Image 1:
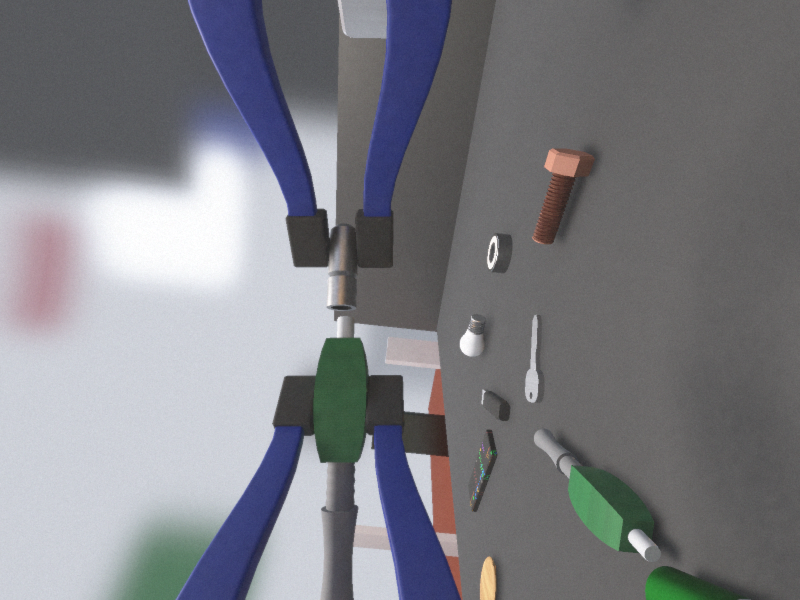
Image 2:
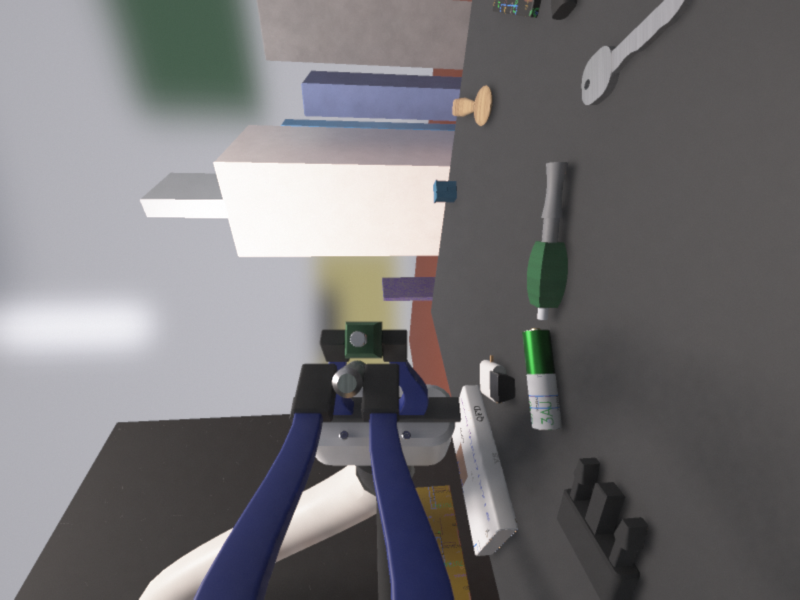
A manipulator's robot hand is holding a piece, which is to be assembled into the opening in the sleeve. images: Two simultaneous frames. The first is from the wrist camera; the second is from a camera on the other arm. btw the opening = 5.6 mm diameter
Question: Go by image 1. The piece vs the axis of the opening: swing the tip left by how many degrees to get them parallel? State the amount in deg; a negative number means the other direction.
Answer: -0.2
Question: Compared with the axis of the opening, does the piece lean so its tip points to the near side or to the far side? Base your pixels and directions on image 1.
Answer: far side
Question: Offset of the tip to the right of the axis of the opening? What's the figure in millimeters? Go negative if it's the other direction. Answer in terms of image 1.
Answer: 1.5
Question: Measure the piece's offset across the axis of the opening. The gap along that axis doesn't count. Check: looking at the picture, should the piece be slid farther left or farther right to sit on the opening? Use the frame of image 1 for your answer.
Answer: Farther left
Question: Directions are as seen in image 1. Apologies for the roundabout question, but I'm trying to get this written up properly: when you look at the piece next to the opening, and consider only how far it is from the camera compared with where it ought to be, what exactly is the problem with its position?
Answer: It's too far from the camera
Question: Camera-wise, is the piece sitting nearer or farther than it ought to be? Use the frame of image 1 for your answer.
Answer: farther
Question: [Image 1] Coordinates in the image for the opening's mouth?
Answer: (341, 307)
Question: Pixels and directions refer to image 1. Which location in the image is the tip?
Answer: (346, 318)
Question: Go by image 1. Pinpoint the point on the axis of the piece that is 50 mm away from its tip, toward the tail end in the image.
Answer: (340, 502)
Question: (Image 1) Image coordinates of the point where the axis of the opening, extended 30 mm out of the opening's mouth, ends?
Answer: (336, 422)
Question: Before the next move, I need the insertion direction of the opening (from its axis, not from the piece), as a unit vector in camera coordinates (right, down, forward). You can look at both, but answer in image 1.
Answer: [0.00, -0.97, 0.25]
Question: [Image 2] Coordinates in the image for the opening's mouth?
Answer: (357, 372)
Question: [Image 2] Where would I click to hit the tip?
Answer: (357, 338)
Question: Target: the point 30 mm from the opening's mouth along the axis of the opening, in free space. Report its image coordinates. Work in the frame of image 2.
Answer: (365, 363)
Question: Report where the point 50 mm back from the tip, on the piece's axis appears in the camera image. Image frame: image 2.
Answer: (370, 340)
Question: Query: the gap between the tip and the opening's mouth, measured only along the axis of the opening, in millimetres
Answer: 0.6 mm
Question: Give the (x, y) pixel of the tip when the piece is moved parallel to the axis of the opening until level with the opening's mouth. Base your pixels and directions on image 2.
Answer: (357, 338)
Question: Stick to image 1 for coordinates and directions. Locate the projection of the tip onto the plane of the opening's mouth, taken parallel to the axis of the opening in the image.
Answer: (346, 316)
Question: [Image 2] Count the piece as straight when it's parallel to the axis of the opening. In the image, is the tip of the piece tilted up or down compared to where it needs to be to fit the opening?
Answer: up
